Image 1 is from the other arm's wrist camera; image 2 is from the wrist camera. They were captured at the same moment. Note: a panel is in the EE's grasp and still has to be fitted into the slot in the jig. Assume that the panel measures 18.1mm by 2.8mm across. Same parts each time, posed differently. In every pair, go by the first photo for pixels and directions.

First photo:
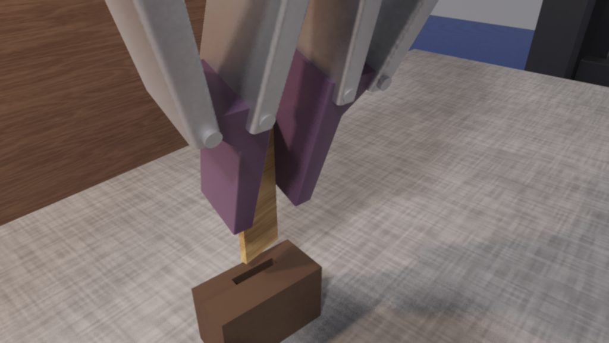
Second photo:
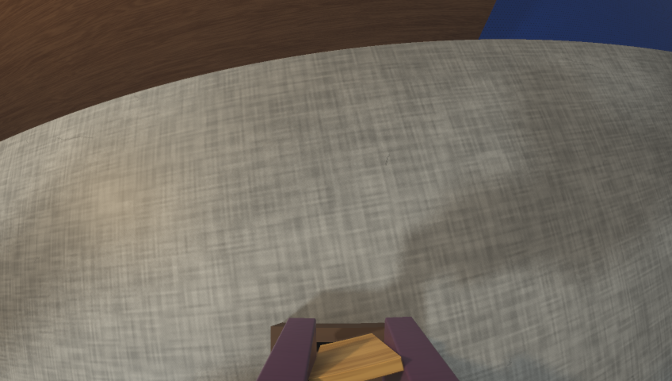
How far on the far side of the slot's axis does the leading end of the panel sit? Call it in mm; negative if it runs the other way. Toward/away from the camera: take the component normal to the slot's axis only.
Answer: 4

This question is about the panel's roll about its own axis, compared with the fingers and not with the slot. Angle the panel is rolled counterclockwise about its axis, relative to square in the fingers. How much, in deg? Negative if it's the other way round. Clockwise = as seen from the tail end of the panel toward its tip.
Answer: 13

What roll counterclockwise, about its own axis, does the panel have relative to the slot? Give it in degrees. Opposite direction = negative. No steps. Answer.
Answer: 13

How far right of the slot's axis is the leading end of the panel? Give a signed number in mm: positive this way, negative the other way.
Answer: 3
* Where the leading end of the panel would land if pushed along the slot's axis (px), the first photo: (261, 263)
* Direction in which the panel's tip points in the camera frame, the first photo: [0.00, 0.85, 0.52]

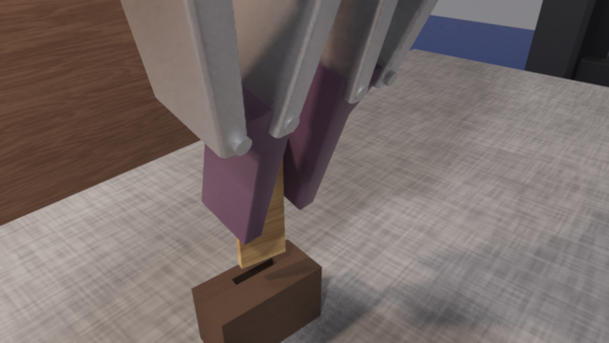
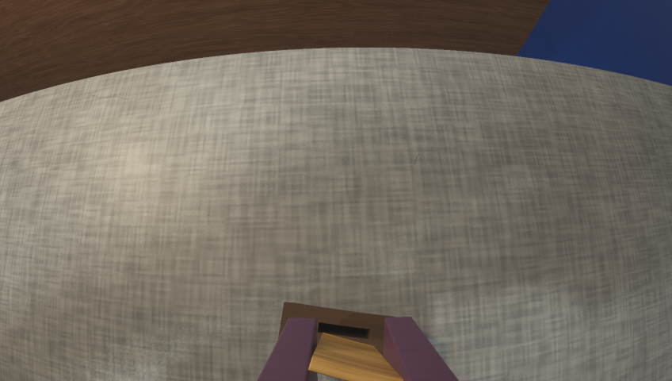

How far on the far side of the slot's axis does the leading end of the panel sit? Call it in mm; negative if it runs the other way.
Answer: -2

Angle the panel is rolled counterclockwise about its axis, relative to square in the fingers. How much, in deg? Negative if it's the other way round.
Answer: -16

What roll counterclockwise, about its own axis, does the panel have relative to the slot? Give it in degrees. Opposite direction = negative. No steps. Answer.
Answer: -8

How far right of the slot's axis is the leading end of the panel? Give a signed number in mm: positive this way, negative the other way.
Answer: 3
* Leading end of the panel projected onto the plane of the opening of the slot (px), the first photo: (263, 274)
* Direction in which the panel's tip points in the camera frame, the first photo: [0.00, 0.85, 0.52]

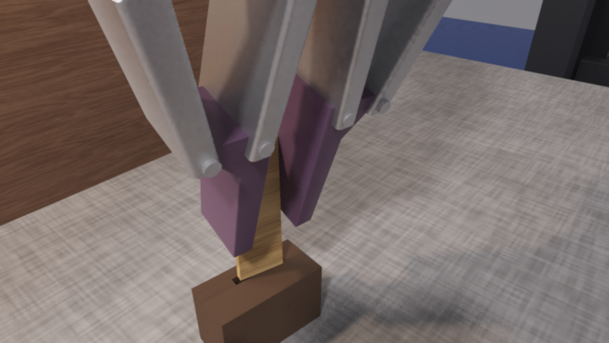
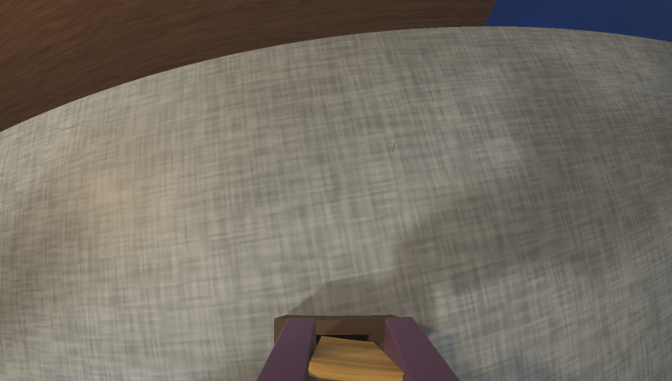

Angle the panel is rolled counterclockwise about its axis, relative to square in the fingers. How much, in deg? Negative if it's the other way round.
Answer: -8

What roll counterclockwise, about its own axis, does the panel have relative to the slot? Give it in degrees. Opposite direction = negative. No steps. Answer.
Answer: -8

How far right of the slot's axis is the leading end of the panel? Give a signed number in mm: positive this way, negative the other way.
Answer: 2
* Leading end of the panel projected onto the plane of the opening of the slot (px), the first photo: (260, 270)
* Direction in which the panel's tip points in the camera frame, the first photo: [0.00, 0.86, 0.51]

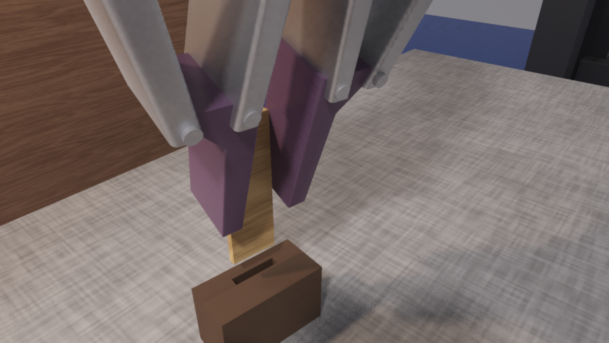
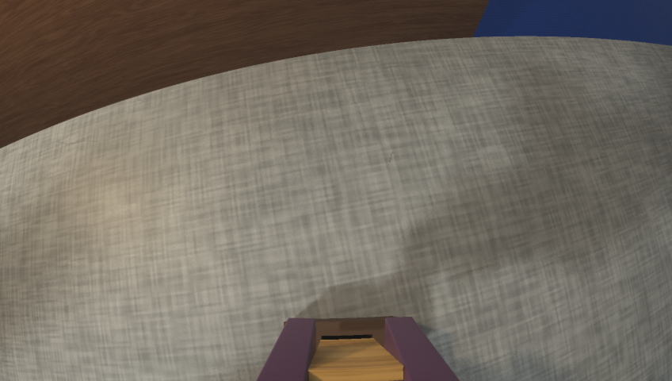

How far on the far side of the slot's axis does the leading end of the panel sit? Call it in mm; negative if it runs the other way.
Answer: 0

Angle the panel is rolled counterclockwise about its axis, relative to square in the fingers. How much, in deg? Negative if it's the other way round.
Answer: 1

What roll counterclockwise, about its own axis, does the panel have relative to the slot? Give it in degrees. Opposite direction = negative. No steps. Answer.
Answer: 0

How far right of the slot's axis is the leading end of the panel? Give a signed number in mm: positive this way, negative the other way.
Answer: 0
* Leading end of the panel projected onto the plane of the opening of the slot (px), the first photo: (254, 271)
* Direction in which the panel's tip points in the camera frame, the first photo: [0.00, 0.85, 0.53]

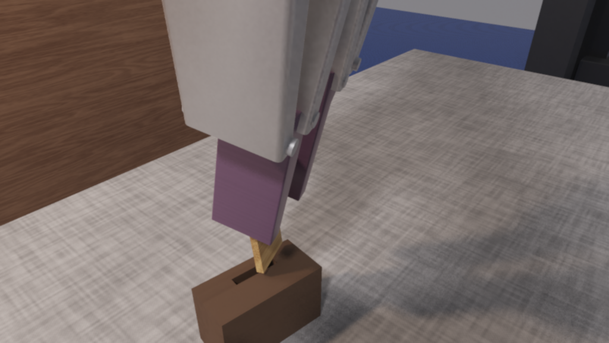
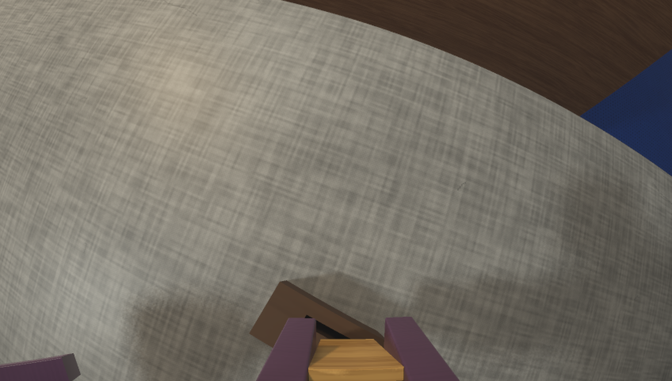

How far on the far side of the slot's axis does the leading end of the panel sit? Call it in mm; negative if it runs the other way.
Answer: 4

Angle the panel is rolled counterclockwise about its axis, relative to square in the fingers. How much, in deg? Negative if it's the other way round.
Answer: 0

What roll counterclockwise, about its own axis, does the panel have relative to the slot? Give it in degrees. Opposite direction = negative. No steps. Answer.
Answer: 30

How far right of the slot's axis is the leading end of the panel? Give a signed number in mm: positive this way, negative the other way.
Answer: 6
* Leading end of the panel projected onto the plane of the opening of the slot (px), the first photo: (270, 262)
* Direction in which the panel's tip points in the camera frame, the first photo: [0.09, 0.84, 0.54]

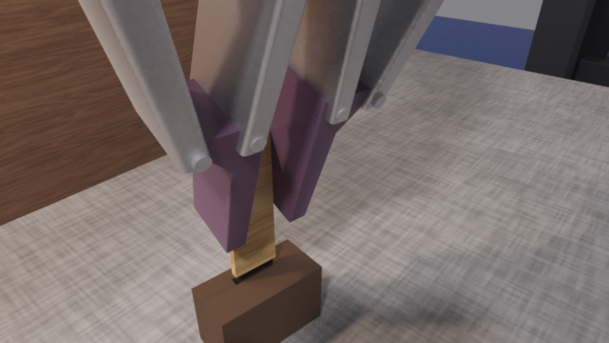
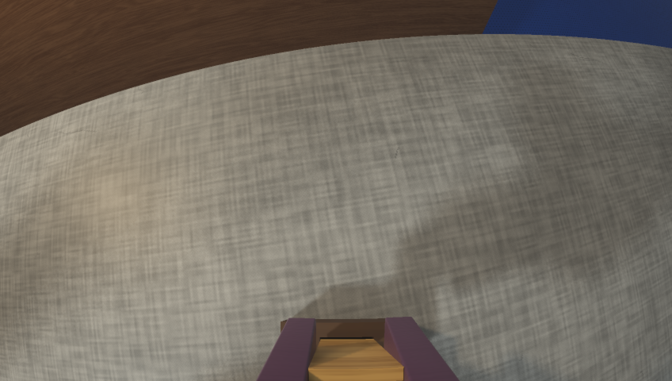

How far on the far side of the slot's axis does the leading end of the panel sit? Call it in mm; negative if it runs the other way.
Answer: 0

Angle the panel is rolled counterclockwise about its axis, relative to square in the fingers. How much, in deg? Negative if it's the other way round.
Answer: 0

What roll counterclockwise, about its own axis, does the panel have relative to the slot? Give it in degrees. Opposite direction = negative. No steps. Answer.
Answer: 0

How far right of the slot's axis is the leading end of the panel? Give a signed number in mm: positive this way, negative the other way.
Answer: 0
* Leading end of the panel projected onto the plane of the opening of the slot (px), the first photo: (254, 270)
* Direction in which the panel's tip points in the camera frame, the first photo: [0.00, 0.85, 0.52]
